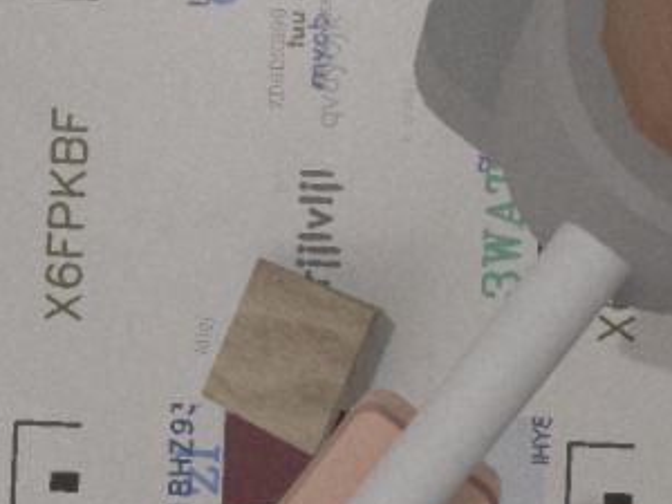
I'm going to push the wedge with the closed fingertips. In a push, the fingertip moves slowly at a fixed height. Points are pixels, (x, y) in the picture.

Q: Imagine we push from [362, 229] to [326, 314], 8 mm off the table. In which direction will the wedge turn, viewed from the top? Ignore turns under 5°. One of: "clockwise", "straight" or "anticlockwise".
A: straight

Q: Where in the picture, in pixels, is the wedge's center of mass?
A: [304, 360]
